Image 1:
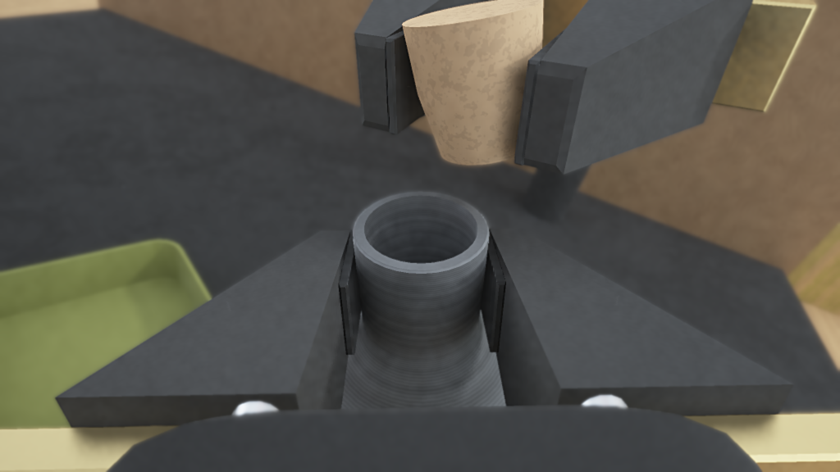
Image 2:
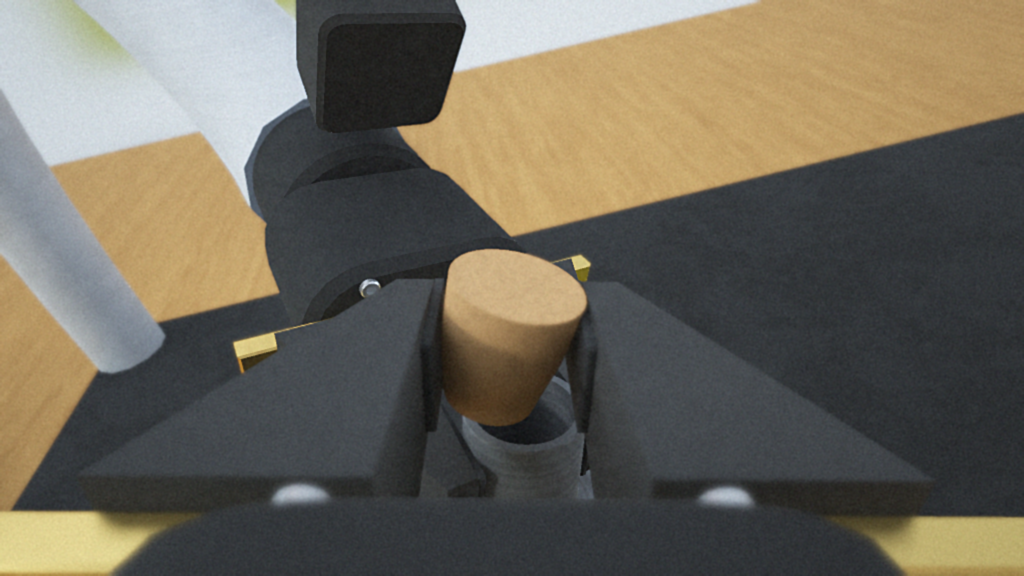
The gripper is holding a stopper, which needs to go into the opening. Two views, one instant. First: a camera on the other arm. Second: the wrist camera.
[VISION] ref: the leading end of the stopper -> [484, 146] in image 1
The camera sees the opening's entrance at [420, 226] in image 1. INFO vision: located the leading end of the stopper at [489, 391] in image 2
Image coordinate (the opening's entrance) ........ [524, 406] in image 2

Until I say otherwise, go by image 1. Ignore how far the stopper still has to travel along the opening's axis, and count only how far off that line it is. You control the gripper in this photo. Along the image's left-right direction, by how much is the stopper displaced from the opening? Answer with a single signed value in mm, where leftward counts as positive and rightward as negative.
-11.1 mm
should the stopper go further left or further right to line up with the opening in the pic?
further left
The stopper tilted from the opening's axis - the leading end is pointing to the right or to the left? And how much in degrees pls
right, 10 degrees
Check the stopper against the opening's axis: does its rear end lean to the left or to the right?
left
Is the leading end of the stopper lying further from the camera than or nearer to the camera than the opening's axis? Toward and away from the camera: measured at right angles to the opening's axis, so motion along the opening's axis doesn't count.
further
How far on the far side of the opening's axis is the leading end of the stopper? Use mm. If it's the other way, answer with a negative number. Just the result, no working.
+7.5
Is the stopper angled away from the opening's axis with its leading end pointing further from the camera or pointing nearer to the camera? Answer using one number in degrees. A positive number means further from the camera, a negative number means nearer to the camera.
-6
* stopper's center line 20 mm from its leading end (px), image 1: [472, 30]
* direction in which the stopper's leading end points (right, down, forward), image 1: [0.17, 0.84, 0.51]
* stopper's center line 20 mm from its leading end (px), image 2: [514, 298]
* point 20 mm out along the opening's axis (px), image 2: [528, 326]
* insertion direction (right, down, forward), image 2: [-0.02, 0.87, 0.49]
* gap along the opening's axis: 13.4 mm
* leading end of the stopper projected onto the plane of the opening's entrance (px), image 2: [488, 446]
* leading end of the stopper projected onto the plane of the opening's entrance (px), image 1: [478, 206]
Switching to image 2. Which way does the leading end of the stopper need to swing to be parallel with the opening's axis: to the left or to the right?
right
